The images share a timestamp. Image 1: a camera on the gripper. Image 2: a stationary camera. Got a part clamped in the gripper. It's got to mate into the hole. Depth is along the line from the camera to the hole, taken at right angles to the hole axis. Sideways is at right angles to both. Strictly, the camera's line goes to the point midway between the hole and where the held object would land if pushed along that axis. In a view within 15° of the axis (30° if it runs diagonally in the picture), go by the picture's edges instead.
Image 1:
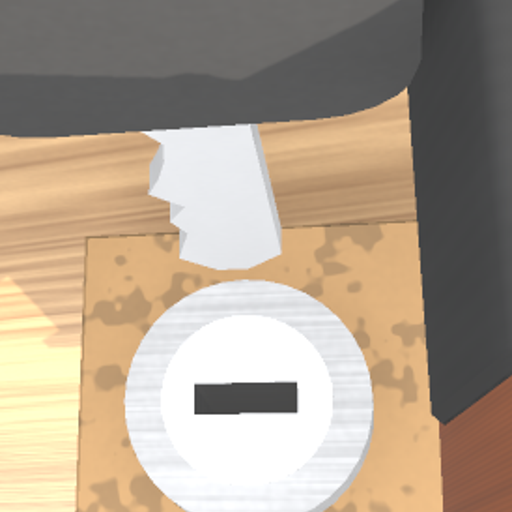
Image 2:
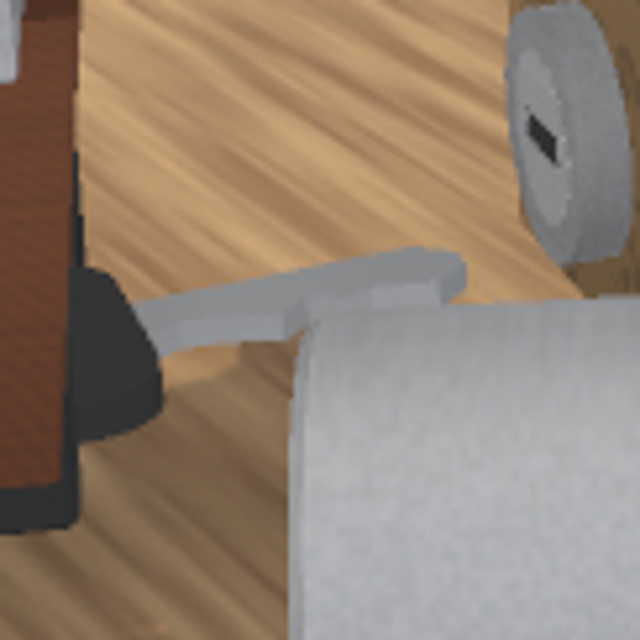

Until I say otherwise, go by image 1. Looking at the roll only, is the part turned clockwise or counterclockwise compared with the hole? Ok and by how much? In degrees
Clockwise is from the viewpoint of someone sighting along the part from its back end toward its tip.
clockwise, 0.1 deg
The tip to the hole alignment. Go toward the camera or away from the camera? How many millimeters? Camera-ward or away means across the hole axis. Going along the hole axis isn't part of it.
toward, 9.2 mm
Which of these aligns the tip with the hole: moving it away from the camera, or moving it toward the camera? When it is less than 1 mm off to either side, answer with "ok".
toward
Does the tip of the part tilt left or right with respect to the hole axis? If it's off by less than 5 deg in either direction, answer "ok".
ok
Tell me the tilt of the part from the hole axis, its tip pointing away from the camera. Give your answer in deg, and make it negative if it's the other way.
-1.4
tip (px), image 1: [233, 256]
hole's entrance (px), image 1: [245, 398]
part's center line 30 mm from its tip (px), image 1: [168, 73]
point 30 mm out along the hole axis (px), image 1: [188, 289]
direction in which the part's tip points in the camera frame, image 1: [0.23, 0.40, 0.89]
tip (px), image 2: [462, 269]
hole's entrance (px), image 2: [541, 137]
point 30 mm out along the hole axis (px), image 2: [171, 200]
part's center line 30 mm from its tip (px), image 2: [90, 346]
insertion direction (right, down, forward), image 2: [0.94, -0.11, 0.33]
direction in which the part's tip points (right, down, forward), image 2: [0.94, -0.14, 0.32]
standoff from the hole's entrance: 7.2 mm
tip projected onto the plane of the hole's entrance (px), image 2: [549, 254]
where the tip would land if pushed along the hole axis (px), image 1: [243, 283]
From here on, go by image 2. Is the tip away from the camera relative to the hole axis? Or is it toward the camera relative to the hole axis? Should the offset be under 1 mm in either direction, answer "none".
away
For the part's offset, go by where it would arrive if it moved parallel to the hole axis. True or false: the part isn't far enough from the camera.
False
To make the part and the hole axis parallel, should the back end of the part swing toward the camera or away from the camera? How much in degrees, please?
toward, 0.6 deg
